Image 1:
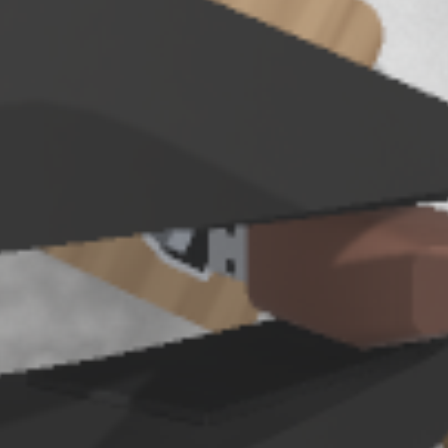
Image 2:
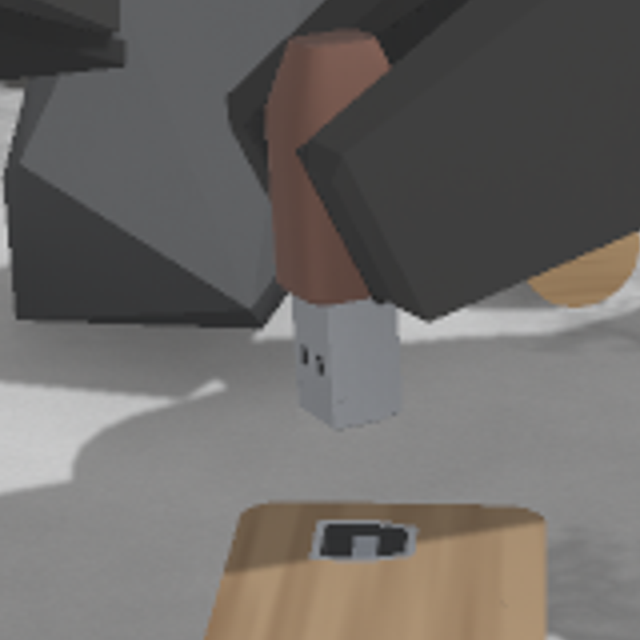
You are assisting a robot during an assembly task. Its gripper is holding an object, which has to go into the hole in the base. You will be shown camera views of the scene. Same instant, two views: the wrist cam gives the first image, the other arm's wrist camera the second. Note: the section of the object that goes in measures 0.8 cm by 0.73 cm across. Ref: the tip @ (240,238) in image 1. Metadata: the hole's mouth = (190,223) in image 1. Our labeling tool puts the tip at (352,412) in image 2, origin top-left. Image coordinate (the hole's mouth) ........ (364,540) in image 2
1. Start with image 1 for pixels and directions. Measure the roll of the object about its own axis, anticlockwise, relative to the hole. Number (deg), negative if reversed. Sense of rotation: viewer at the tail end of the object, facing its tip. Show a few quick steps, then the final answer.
Across its tip, its midline runs from (240,198) to (241,278)
Matched to the hole, that would run from (257,202) to (223,275)
So it's rolled about 28° anticlockwise
Final answer: +28
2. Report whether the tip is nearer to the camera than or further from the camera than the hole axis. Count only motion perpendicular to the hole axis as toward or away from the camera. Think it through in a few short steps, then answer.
Image 1: tip at (240,238), hole at (190,223)
Image 2: tip at (352,412), hole at (364,540)
Let g be the gap along the axis, d the offset away from image 1's camera, and s the offset downward in image 1
s ≈ 0.5 mm
In image 1 it looks 5.2 mm out along the axis: 0.35 g + 0.94 d - 0.01 s = 5.2
In image 2 it looks 11.7 mm out along the axis: 0.93 g - 0.07 d + 0.37 s = 11.7
Solving: g = 12.4 mm, d = 0.9 mm
Final answer: Further
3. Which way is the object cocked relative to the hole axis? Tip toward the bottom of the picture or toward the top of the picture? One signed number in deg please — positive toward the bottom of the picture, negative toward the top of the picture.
-1
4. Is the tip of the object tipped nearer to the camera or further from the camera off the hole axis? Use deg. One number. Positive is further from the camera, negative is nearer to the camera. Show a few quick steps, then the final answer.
If it were straight, the object would be seen about 23° from end-on
It's seen about 26° from end-on
Its tail end leans 26 - 23 = 3° further from the camera, so its tip points nearer to the camera
Final answer: -3
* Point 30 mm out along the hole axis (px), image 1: (314,249)
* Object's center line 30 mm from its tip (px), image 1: (414,280)
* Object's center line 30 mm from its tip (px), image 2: (334,89)
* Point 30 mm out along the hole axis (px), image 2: (362,227)
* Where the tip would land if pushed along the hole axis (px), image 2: (354,539)
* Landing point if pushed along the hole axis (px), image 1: (196,229)
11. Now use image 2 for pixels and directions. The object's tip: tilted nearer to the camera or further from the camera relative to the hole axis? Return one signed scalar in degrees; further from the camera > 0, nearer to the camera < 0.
0
